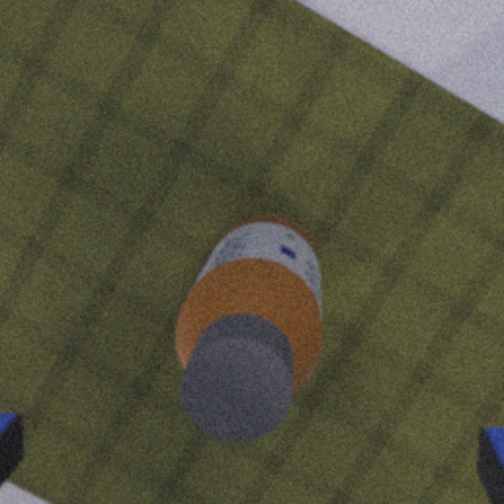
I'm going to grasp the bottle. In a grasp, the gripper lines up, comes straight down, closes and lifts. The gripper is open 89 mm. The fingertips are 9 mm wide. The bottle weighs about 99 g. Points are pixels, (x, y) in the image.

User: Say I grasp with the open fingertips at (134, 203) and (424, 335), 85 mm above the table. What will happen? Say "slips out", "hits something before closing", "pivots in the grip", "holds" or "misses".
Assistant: misses
